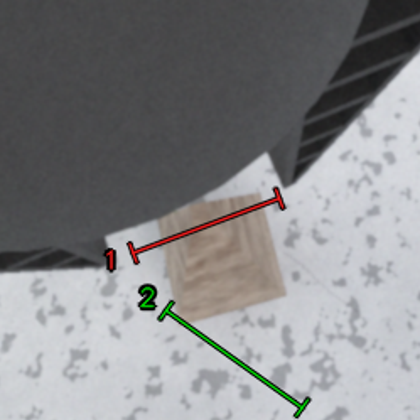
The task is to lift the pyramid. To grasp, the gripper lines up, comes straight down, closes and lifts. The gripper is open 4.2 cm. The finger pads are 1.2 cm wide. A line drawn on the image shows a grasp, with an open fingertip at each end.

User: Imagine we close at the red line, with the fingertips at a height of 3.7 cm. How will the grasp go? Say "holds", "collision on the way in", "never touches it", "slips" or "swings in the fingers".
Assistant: holds
